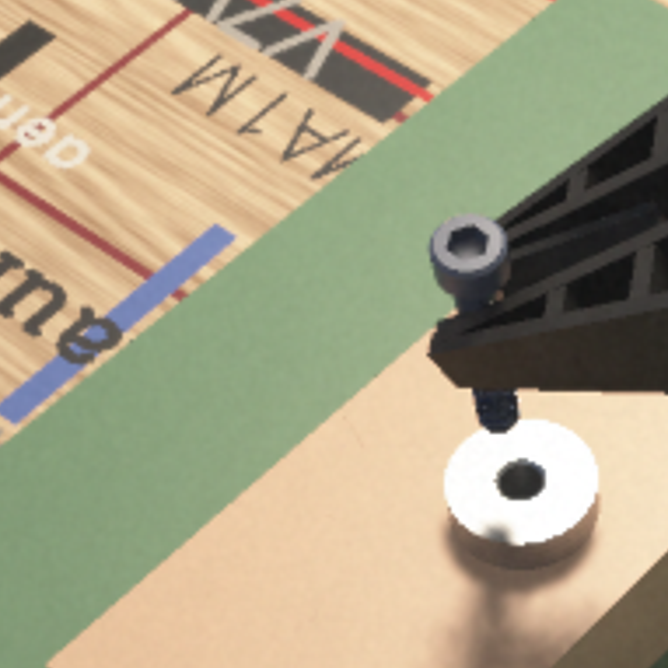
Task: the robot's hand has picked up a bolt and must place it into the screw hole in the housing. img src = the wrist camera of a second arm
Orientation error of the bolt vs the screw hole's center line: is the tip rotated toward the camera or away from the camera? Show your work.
If it were straight, the bolt would be seen about 39° from end-on
It's seen about 33° from end-on
Its top leans 39 - 33 = 6° toward the camera, so its tip points away from the camera
Answer: Away
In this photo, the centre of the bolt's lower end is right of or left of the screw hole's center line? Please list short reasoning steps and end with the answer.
Tip at (499,416), screw hole at (520,480)
Gap along the axis ≈ 11.7 mm
Pushed straight in, it lands at (508,479)
Its miss has a component of 12.0 px left
Scale that way ≈ 8.52 px/mm
Offset = 12.0 / 8.52 = 1.4 mm
Answer: Left
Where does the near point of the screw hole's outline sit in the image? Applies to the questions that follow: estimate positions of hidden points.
(523,498)
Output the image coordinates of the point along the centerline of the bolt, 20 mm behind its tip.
(479,310)
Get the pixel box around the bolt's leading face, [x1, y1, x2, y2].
[477, 398, 520, 435]
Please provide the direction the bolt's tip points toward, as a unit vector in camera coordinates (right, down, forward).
[0.02, 0.41, 0.91]
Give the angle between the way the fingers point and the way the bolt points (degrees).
61 degrees
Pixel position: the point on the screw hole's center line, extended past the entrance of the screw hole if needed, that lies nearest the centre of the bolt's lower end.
(512,417)
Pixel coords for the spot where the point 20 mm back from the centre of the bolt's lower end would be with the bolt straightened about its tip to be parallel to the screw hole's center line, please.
(481,295)
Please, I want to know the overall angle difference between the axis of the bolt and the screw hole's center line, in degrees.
5 degrees
